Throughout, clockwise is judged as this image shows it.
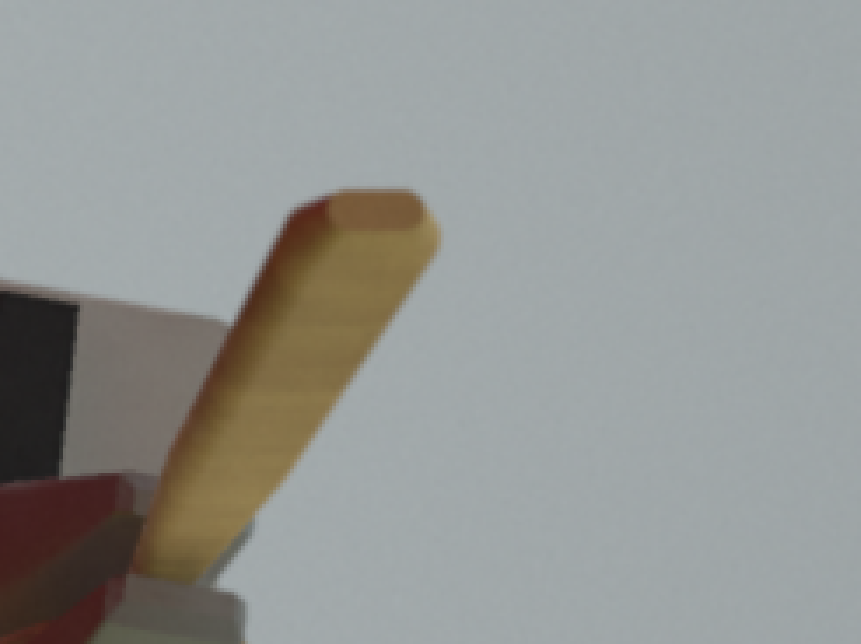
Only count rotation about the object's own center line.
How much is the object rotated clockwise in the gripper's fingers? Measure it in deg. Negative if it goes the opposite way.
-9.5
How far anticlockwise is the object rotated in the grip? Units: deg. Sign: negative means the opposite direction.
9.5
